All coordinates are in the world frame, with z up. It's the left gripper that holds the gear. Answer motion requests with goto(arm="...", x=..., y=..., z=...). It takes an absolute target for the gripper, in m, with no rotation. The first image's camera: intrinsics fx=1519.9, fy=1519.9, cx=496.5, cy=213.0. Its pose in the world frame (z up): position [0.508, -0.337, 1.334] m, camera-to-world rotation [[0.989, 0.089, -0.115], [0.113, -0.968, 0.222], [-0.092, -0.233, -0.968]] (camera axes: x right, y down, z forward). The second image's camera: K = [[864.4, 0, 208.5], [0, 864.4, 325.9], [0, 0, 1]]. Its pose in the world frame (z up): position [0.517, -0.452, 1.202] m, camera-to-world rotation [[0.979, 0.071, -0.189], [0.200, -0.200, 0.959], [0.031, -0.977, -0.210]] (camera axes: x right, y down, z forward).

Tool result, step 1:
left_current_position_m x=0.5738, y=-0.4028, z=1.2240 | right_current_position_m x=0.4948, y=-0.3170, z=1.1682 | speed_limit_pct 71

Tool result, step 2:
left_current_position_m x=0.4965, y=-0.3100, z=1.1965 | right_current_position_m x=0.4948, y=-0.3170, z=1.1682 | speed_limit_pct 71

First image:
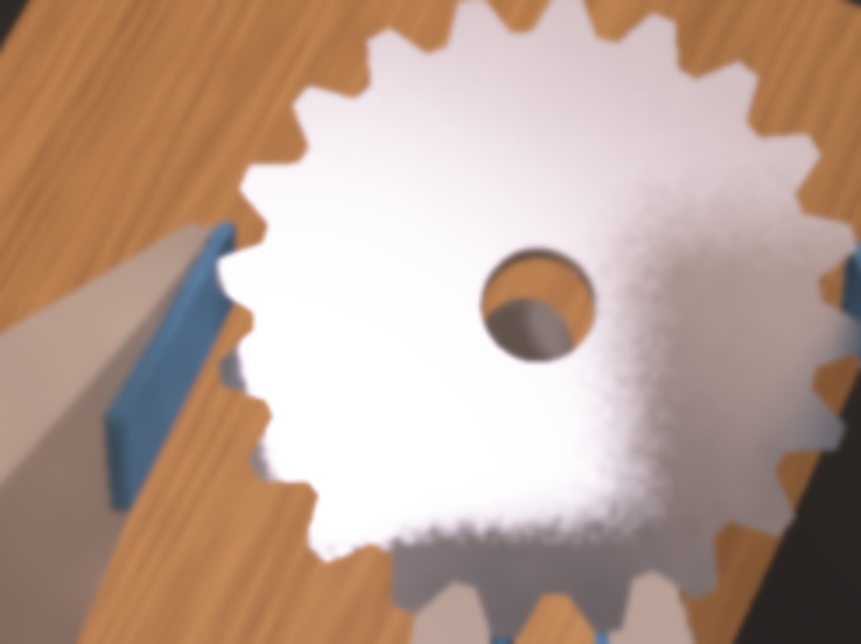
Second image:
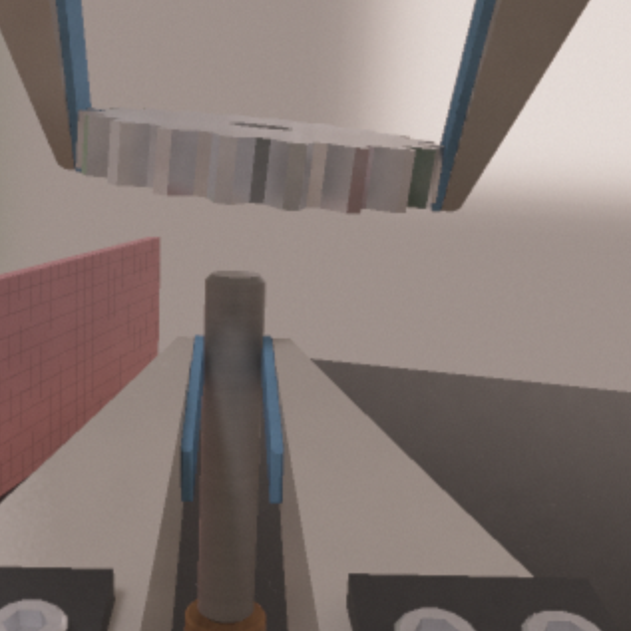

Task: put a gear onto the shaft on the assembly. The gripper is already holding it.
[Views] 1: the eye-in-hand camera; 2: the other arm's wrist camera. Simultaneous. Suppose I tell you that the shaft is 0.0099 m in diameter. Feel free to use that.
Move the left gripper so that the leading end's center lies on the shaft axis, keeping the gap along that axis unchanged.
goto(arm="left", x=0.4940, y=-0.3107, z=1.1965)
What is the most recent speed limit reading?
71%
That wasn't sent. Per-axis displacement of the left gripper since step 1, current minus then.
x=-0.0773, y=0.0928, z=-0.0275
